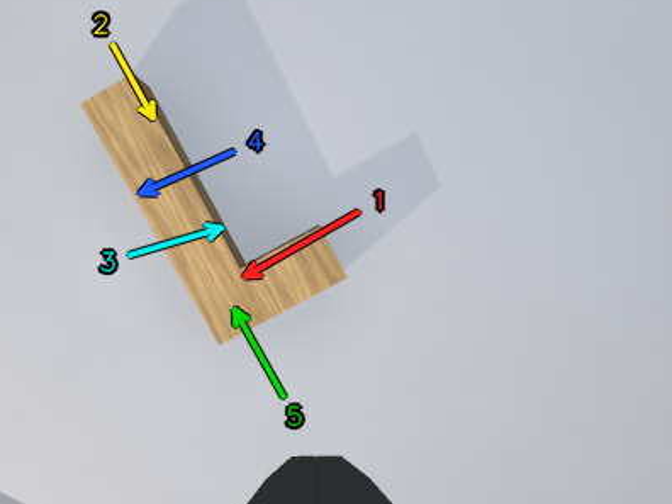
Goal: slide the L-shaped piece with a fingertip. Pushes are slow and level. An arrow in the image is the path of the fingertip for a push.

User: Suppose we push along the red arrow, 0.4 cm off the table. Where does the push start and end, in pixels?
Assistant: From (357, 212) to (245, 276)

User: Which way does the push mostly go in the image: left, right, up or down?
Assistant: left

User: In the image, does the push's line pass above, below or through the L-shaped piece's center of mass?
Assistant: Below it

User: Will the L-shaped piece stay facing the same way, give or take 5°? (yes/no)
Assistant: no
